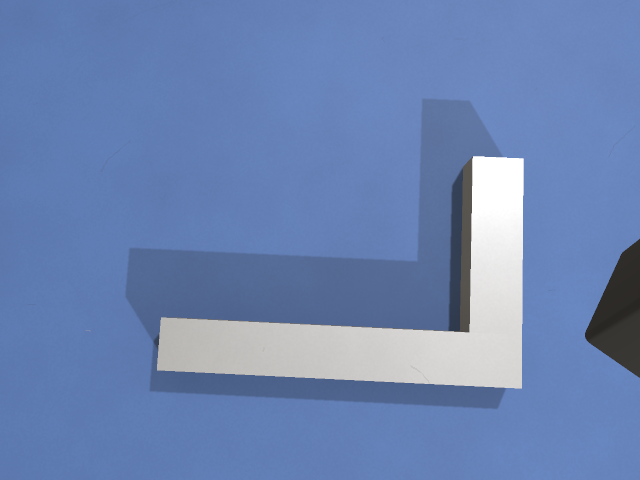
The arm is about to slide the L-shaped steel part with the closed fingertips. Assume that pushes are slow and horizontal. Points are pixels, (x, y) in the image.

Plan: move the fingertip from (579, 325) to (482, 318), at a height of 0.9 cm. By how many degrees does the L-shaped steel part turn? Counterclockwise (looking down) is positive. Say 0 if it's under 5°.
0
